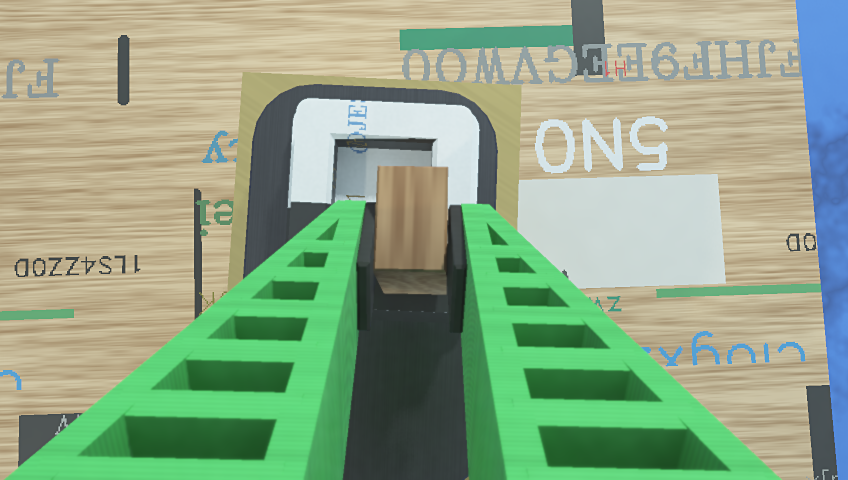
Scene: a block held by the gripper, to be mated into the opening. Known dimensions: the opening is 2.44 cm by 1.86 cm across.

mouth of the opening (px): (380, 204)
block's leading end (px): (416, 248)
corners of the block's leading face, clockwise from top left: (387, 203), (448, 204), (446, 294), (383, 293)
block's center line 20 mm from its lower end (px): (411, 218)
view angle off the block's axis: 14°
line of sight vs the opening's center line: 9°
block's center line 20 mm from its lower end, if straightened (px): (417, 236)
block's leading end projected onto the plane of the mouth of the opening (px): (416, 248)
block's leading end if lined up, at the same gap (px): (380, 202)

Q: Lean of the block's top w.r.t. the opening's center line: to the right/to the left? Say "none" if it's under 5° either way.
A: none

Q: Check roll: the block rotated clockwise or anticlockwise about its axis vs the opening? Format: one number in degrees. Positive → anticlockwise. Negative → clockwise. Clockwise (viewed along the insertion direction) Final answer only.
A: 1

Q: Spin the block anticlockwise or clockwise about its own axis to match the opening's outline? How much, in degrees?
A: clockwise, 1°

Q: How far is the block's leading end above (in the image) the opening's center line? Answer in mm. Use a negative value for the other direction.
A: -8.3

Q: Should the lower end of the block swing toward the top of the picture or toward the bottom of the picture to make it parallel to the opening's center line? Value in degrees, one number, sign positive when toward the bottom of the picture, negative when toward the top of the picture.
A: -8

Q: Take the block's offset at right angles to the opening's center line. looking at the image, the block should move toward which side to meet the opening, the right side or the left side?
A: the left side
